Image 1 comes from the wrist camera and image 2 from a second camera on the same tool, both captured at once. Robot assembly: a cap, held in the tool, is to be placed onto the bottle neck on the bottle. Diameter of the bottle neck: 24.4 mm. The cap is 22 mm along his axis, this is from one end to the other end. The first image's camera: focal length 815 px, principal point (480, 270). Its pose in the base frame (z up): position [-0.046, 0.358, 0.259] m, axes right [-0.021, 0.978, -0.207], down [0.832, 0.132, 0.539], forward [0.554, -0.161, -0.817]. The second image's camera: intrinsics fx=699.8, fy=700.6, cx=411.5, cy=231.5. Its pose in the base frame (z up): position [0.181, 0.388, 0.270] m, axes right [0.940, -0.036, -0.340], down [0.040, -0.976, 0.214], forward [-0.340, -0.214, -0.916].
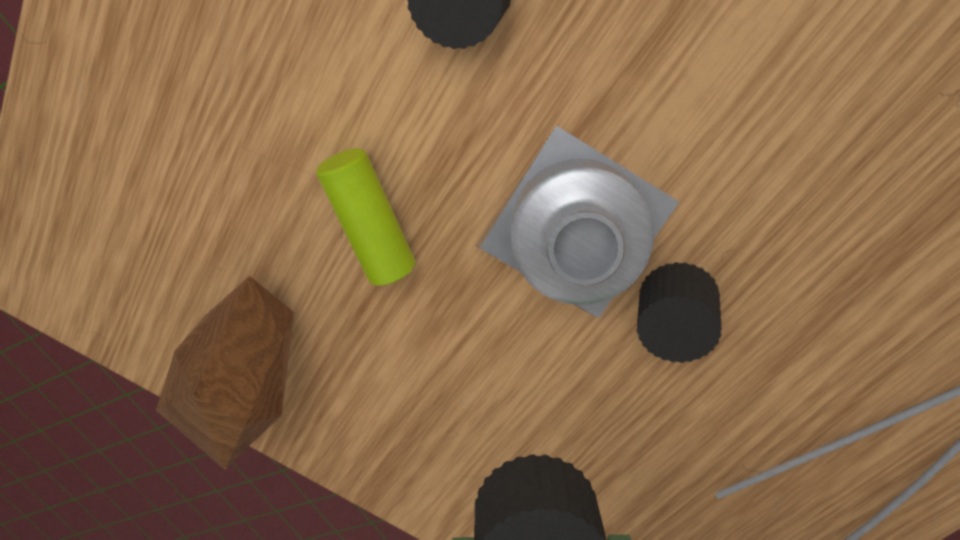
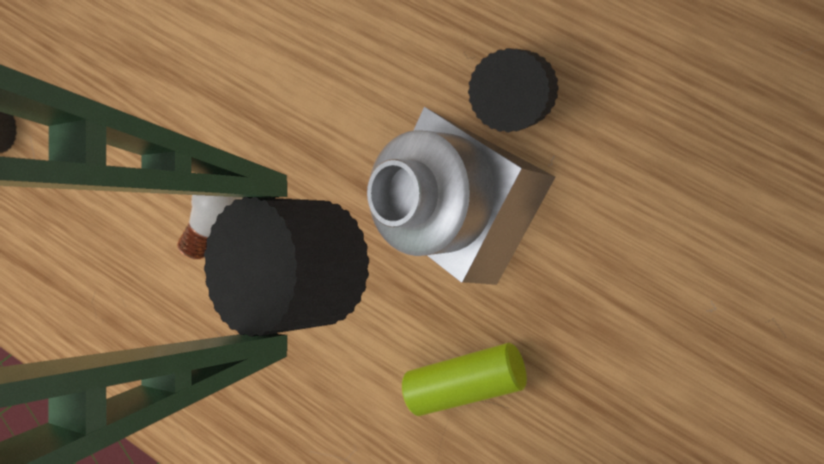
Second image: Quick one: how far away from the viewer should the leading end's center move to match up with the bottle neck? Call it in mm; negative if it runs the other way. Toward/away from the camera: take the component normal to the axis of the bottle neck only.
40.8

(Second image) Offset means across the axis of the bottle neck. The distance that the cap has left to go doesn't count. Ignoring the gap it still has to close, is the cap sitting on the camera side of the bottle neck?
Yes

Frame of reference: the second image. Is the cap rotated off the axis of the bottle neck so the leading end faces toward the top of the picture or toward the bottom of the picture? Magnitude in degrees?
down, 2°

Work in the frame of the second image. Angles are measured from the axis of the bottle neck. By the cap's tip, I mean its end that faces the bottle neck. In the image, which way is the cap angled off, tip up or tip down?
Tip down
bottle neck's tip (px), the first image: (585, 249)
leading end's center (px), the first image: (535, 508)
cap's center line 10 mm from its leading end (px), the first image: (538, 534)
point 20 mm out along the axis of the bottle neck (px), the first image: (591, 267)
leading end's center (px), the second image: (321, 262)
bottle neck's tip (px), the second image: (392, 193)
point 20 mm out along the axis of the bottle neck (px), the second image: (355, 193)
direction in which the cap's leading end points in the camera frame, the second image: [0.60, 0.00, 0.80]
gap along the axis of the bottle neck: 79.2 mm
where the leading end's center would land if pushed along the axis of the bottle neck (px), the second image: (494, 243)
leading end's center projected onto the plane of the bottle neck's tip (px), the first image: (530, 371)
